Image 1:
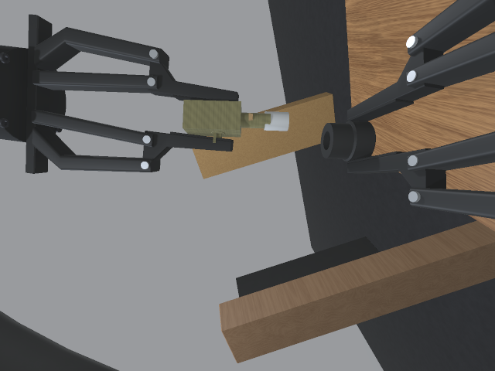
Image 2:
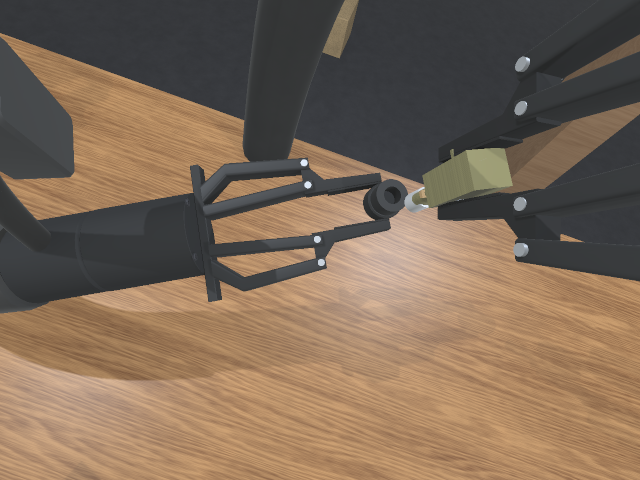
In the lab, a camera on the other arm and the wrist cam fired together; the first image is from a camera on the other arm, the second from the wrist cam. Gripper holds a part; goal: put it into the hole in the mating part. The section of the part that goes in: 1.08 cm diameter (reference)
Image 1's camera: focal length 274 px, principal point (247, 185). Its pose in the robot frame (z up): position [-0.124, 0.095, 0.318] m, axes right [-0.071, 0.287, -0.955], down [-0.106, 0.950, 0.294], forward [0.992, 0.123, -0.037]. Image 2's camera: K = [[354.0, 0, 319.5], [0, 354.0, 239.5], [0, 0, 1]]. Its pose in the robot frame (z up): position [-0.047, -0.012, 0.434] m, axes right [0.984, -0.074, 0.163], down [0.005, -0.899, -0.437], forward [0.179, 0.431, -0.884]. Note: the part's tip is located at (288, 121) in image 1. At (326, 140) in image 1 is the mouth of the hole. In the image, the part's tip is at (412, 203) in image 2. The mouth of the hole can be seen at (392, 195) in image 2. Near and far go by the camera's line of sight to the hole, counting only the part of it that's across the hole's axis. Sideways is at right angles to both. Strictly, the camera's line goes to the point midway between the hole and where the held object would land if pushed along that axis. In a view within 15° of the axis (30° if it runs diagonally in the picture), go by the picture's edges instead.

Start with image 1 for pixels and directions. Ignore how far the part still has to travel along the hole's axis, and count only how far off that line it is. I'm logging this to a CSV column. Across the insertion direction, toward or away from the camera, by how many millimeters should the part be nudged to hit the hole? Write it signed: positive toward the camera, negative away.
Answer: 3.2
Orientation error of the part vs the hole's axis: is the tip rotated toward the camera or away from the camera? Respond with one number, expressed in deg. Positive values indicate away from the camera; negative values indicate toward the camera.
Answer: -4
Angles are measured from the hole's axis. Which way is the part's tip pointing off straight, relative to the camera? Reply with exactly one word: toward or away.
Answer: toward
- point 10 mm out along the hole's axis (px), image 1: (309, 140)
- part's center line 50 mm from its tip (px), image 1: (202, 119)
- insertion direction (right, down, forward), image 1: [1.00, 0.02, 0.07]
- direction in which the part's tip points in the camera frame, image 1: [1.00, 0.03, 0.00]
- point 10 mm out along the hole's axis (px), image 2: (398, 190)
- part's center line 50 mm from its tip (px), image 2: (473, 175)
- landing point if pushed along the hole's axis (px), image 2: (396, 211)
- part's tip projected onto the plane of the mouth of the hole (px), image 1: (326, 123)
